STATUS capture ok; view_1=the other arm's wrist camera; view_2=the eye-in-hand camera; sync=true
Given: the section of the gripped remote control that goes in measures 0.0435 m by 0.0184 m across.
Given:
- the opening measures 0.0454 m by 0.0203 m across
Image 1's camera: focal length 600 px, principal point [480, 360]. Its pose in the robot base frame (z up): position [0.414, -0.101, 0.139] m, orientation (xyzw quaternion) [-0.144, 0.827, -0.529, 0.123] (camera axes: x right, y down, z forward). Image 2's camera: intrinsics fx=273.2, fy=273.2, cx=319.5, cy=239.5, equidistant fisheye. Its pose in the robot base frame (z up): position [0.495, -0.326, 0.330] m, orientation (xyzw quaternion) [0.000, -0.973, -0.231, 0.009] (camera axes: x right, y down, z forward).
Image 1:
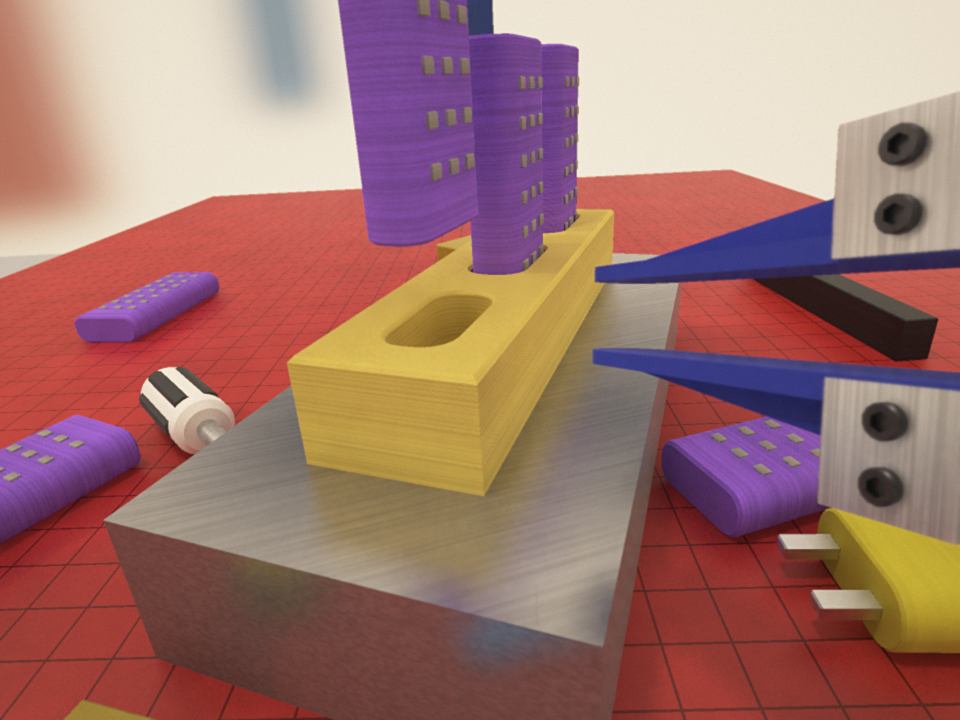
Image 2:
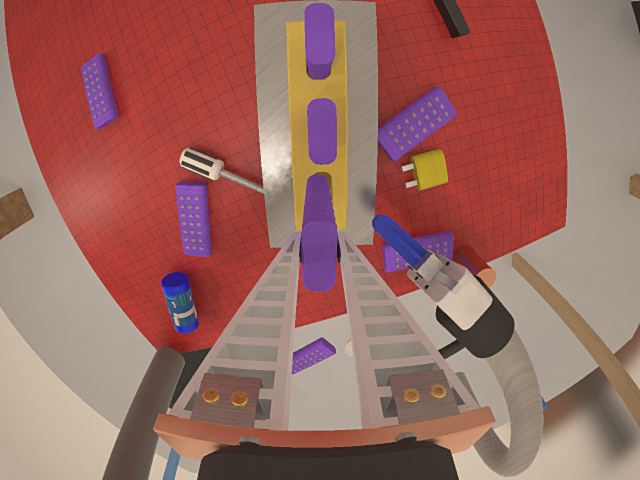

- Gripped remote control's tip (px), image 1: [427, 229]
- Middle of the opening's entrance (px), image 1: [442, 315]
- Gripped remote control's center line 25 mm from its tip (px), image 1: [419, 135]
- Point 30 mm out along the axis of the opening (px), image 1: [433, 210]
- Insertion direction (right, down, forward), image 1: [0.05, 0.91, 0.41]
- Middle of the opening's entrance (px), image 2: [321, 195]
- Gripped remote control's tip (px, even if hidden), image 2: [317, 198]
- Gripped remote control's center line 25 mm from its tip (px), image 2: [317, 208]
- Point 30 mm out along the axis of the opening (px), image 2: [322, 205]
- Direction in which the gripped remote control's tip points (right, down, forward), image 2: [-0.02, -0.45, 0.89]
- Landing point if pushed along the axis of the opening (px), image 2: [317, 190]
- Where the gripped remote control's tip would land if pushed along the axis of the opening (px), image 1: [434, 309]
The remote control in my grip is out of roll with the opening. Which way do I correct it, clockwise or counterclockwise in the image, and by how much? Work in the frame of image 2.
Counterclockwise, by 2°.
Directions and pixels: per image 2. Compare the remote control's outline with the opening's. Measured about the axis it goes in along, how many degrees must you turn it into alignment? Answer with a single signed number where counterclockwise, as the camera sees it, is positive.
+2 degrees
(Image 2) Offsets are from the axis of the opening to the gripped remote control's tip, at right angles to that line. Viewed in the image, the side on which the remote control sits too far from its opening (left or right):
Left
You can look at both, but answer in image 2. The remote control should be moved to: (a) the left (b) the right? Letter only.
b
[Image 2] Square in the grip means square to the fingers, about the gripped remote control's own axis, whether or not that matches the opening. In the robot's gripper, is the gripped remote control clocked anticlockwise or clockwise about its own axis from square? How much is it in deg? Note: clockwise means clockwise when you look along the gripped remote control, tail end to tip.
0 deg
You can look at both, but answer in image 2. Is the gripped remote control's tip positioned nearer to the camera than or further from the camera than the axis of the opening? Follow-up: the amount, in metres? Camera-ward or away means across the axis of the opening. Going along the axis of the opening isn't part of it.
0.0046 m nearer
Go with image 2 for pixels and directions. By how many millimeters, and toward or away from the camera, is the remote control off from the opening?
4.6 mm toward the camera.
